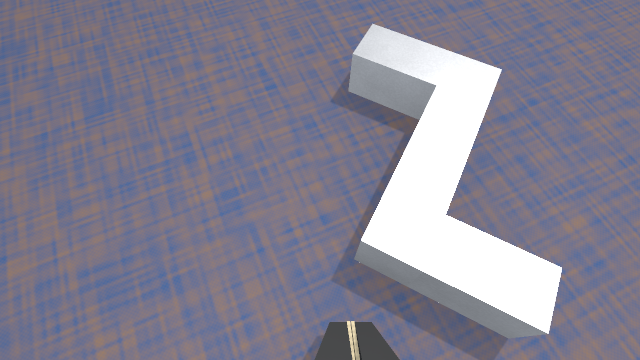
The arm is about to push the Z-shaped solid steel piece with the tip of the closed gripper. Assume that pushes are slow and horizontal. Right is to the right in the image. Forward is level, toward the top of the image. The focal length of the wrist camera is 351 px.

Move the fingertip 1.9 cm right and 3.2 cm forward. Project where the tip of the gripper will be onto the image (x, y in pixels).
(402, 229)

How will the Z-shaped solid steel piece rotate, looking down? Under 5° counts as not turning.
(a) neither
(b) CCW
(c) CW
a
